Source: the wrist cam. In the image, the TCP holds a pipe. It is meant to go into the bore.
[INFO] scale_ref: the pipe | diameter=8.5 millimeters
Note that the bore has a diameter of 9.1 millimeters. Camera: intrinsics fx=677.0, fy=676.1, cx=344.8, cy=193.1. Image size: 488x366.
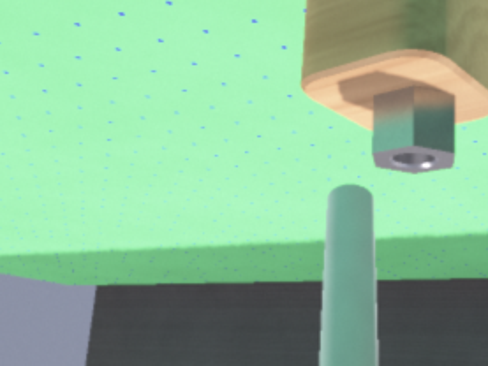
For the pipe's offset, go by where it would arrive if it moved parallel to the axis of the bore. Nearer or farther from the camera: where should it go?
farther
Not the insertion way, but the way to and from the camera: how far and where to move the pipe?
18.5 mm farther from the camera
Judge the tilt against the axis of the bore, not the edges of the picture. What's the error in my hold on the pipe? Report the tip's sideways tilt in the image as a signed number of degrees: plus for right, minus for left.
-3°
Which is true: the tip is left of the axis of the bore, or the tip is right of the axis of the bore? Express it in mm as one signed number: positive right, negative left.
-12.0
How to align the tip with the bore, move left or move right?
right
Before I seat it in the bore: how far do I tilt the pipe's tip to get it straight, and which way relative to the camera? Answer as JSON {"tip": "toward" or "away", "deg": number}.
{"tip": "toward", "deg": 29}
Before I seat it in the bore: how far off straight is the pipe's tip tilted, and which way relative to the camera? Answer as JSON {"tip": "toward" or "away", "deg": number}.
{"tip": "away", "deg": 29}
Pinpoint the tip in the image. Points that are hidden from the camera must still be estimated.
(350, 200)
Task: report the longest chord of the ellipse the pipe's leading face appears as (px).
47
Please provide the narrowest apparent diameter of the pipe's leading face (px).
33
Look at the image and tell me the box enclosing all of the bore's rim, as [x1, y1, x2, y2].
[391, 153, 435, 167]
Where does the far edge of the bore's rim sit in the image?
(412, 167)
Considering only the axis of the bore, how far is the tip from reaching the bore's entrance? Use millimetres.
13.8 mm
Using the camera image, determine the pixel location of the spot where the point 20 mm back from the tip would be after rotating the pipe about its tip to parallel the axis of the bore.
(345, 313)
